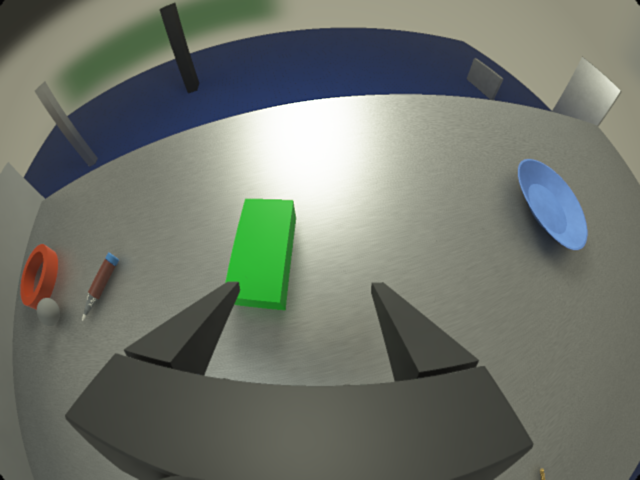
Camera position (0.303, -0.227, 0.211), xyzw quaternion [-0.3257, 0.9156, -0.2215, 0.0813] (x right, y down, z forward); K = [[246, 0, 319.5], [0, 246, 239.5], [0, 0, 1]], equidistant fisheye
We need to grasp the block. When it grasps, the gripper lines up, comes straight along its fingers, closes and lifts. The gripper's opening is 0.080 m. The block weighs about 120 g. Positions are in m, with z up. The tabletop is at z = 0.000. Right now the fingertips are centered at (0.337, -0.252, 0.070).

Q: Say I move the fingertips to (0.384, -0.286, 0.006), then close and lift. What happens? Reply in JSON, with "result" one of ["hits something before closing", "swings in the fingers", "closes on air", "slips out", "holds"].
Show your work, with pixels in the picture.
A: Open fingertips: (252, 248) and (337, 248)
Their height above the table: 0.006 m
Way in: a finger hits the block at (235, 267).
Answer: {"result": "hits something before closing"}
